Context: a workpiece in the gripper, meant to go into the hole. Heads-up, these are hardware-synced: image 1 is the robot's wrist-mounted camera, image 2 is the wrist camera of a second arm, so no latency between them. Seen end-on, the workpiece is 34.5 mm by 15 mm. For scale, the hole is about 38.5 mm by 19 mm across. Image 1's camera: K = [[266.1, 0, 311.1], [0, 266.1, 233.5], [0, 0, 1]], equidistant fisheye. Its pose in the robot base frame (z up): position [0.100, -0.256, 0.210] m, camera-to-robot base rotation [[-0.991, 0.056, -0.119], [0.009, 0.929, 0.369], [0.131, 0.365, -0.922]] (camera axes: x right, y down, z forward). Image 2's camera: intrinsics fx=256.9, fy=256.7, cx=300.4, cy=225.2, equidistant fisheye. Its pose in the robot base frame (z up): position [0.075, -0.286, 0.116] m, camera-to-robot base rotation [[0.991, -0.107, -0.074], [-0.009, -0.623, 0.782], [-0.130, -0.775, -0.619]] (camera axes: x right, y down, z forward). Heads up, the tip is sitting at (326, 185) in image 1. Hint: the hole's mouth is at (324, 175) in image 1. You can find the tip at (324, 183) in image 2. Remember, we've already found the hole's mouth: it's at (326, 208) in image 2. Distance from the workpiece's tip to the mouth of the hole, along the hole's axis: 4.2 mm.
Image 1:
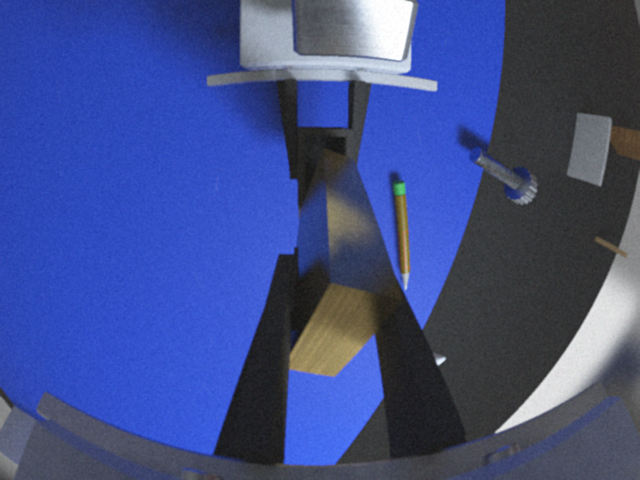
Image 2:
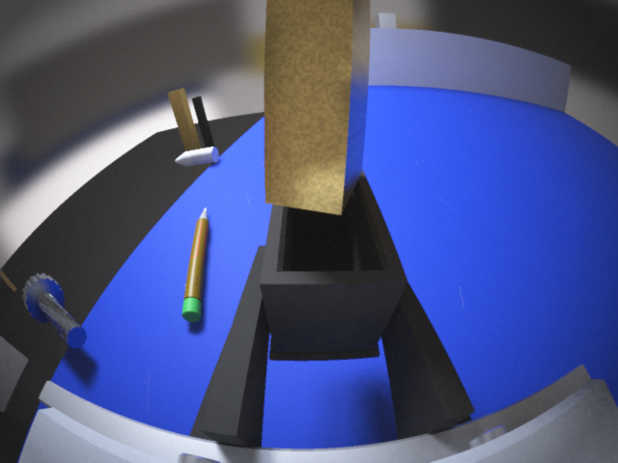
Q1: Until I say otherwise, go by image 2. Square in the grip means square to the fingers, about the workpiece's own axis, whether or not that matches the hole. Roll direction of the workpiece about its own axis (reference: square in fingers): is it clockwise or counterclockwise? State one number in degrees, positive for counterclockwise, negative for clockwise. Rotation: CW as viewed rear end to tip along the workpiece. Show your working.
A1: Across its tip, its midline runs from (295, 180) to (354, 187)
Square in the fingers, that would run from (293, 182) to (353, 185)
So it's rolled about 19° clockwise
Final answer: -19
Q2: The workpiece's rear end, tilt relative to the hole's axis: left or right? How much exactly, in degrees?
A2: right, 1°
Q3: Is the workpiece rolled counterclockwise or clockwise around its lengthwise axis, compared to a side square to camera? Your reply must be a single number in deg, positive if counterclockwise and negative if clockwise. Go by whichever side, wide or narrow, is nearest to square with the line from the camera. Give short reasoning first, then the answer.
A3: Across its tip, its midline runs from (295, 180) to (354, 187)
Square to the camera, that would run from (293, 182) to (354, 185)
So it's rolled about 13° clockwise
Final answer: -13
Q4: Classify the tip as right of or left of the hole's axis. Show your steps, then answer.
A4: Tip at (324, 183), hole at (326, 208)
Gap along the axis ≈ 4.2 mm
Pushed straight in, it lands at (323, 198)
Its miss has a component of 3.8 px left
Scale that way ≈ 4.03 px/mm
Offset = 3.8 / 4.03 = 0.9 mm
Final answer: left
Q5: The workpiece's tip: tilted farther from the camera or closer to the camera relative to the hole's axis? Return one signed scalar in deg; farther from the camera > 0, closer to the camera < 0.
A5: -12
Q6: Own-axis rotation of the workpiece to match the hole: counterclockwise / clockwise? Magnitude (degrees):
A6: counterclockwise, 19°
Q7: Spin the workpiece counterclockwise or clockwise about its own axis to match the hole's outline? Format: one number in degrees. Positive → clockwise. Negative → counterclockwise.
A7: -19
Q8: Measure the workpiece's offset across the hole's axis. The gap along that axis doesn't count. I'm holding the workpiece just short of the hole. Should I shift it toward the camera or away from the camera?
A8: I should shift it toward the camera.
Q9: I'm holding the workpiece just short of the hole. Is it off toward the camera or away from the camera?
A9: It's off away from the camera.
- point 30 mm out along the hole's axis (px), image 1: (329, 187)
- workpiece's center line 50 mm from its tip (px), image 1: (329, 247)
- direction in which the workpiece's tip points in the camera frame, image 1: [0.03, -0.55, 0.83]
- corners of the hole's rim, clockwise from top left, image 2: (290, 172), (352, 173), (384, 266), (282, 268)
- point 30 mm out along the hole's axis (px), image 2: (332, 78)
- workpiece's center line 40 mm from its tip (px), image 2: (330, 20)
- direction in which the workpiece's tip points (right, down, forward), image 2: [-0.03, 0.89, 0.45]
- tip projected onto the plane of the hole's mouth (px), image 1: (325, 184)
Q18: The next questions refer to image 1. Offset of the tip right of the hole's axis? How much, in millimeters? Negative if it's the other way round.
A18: 0.5
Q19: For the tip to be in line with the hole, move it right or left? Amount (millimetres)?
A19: left, 0.5 mm
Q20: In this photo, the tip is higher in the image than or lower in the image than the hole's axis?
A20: lower
